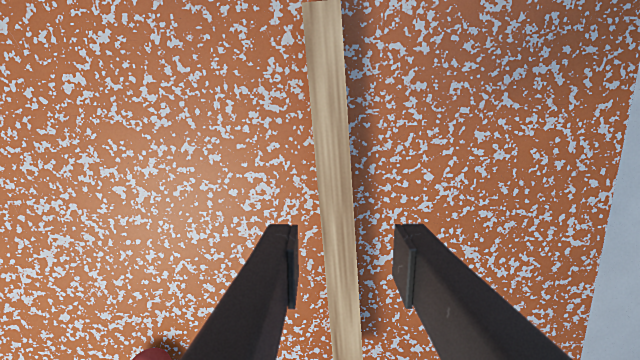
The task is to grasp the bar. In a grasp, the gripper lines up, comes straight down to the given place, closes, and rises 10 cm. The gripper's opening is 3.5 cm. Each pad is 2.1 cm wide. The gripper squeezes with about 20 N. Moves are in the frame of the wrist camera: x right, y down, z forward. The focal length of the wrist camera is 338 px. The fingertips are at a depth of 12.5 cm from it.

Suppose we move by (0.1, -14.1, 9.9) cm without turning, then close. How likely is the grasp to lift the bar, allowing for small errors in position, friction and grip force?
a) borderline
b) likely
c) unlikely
c

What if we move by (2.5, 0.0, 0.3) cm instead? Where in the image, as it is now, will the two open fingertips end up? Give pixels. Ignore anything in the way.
(366, 248) and (458, 248)

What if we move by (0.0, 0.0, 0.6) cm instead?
(299, 247) and (389, 246)
